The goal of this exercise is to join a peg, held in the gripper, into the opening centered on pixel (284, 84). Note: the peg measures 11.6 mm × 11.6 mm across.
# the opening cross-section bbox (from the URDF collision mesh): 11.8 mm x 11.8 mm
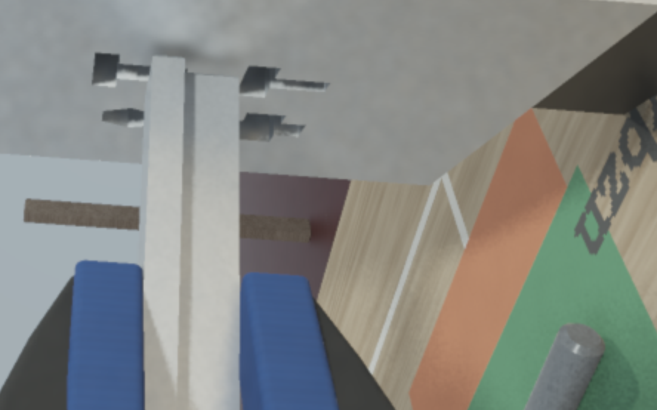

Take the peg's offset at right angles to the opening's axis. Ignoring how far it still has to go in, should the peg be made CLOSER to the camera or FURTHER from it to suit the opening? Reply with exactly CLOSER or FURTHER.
FURTHER
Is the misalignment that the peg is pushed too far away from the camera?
No
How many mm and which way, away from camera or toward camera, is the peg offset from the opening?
7 mm toward the camera.
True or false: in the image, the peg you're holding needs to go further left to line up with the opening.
False
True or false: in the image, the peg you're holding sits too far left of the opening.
True
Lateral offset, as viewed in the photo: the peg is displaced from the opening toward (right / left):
Left
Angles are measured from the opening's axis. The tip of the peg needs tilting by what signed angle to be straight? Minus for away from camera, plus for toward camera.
+7°
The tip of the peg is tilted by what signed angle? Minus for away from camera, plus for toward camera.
-7°
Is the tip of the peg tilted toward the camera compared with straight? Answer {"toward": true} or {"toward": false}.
{"toward": false}
